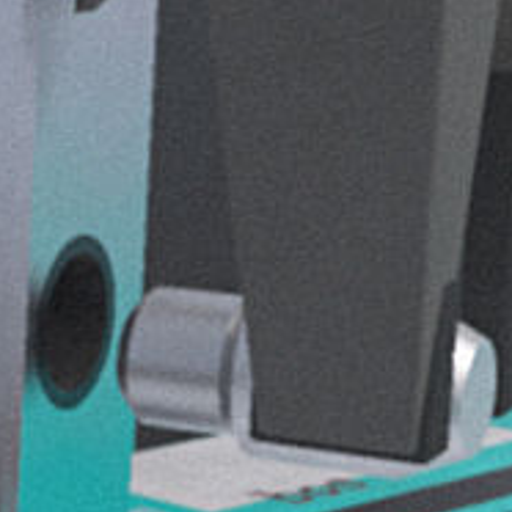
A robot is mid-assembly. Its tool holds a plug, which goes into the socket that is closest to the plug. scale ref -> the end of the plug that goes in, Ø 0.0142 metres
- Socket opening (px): (75, 322)
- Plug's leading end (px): (134, 352)
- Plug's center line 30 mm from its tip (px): (417, 390)
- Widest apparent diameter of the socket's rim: 141 px
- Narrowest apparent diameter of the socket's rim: 62 px
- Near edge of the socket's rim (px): (44, 317)
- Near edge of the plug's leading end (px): (117, 350)
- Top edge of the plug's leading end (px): (141, 305)
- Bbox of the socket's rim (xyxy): [43, 252, 107, 392]
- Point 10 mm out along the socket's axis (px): (163, 334)
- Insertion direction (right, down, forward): [-0.84, -0.12, 0.52]
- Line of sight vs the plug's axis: 69°
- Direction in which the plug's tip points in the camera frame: [-0.87, -0.12, 0.47]
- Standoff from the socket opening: 5.9 mm
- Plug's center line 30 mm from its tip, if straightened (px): (412, 391)
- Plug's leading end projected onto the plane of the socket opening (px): (83, 345)
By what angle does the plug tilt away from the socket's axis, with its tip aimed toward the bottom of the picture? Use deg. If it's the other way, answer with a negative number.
0
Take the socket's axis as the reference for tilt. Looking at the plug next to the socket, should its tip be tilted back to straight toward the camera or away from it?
Its tip should be tilted back away from the camera.
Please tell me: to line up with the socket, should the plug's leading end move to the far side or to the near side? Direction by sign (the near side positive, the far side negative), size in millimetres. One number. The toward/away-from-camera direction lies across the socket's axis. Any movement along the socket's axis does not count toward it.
+2.6
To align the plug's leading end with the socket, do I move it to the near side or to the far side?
Near side
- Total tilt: 3°
